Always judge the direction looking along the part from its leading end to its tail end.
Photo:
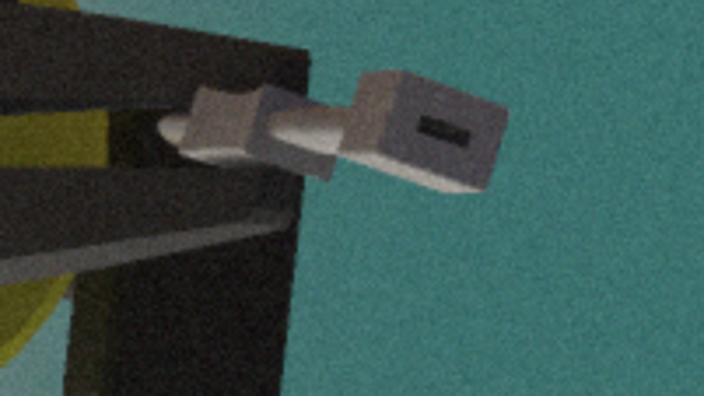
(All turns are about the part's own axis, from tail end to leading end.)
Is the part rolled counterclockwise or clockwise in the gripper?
Clockwise
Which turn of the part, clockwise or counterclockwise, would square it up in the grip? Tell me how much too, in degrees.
11.2° counterclockwise
